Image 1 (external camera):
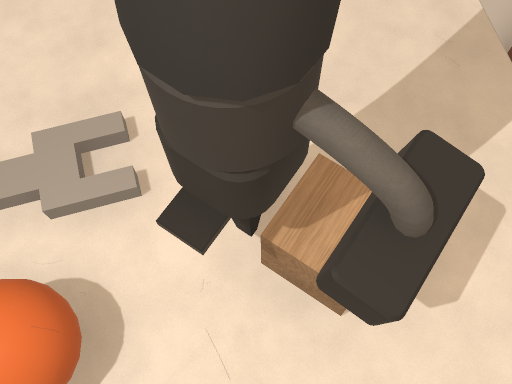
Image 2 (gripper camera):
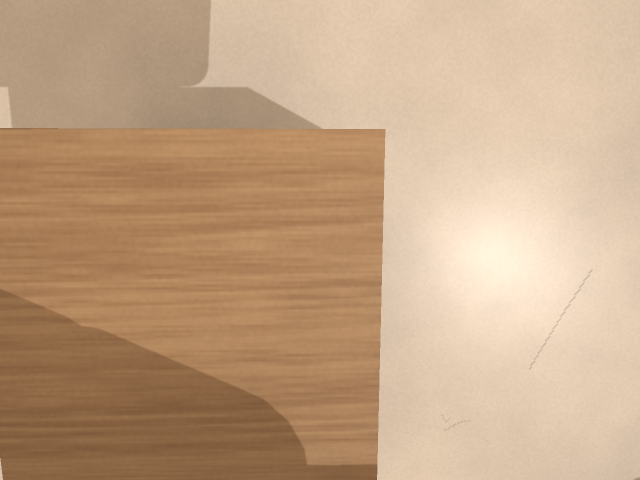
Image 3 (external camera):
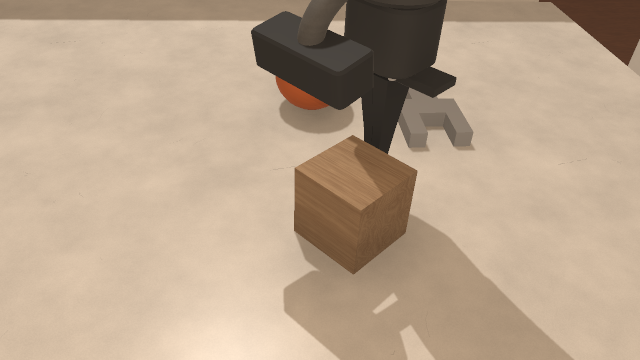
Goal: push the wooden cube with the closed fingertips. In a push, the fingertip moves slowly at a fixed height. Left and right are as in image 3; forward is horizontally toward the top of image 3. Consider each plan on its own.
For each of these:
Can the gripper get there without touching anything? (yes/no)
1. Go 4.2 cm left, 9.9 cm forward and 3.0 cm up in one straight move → no
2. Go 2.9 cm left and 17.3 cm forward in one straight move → no
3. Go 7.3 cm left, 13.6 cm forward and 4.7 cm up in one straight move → no
